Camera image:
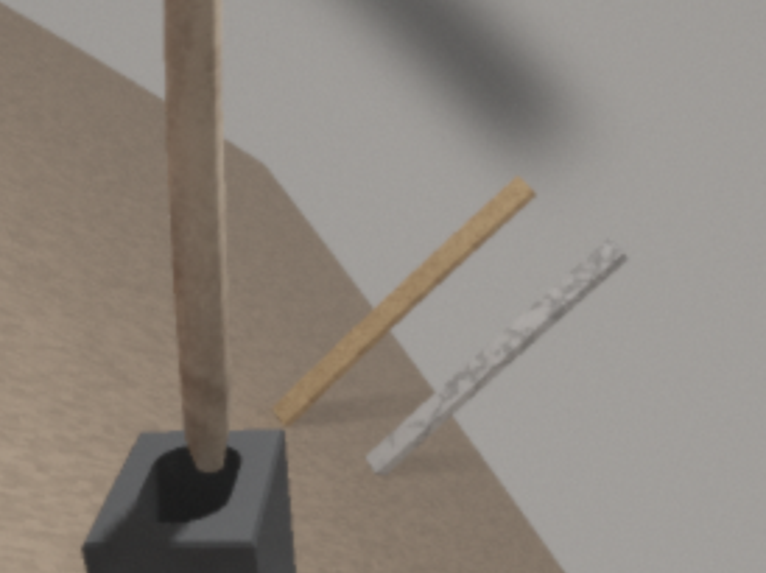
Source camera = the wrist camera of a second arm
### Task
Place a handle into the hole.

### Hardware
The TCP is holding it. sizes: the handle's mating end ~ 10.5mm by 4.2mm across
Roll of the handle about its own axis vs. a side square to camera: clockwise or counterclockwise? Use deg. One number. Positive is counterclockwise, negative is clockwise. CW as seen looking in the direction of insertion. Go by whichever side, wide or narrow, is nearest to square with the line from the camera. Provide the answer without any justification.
-7

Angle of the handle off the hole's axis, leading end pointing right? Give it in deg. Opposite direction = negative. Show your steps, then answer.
Leading end at [211, 456]
30 mm back along its center line: [196, 152]
If it were straight, that would be at [182, 152]
The difference has a component of 14.0 px right
At about 11.58 px/mm, that's 14.0 / 11.58 = 1.2 mm
Its rear end leans asin(1.2 / 30) = 2° that way, so its leading end points left
Final answer: -2

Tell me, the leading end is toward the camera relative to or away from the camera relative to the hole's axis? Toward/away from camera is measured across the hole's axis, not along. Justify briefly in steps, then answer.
Leading end at [211, 456], hole at [190, 480]
Gap along the axis ≈ 0.2 mm
Pushed straight in, it lands at [211, 458]
Its miss has a component of 18.9 px away from the camera
Scale that way ≈ 4.86 px/mm
Offset = 18.9 / 4.86 = 3.9 mm
Final answer: away

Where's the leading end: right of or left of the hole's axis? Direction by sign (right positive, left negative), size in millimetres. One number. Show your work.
Leading end at [211, 456], hole at [190, 480]
Gap along the axis ≈ 0.2 mm
Pushed straight in, it lands at [211, 458]
Its miss has a component of 24.5 px right
Scale that way ≈ 10.29 px/mm
Offset = 24.5 / 10.29 = 2.4 mm
Final answer: 2.4
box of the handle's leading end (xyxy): [197, 442, 225, 472]
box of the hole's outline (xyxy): [135, 443, 242, 523]
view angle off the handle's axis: 62°
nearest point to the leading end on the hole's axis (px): [189, 478]
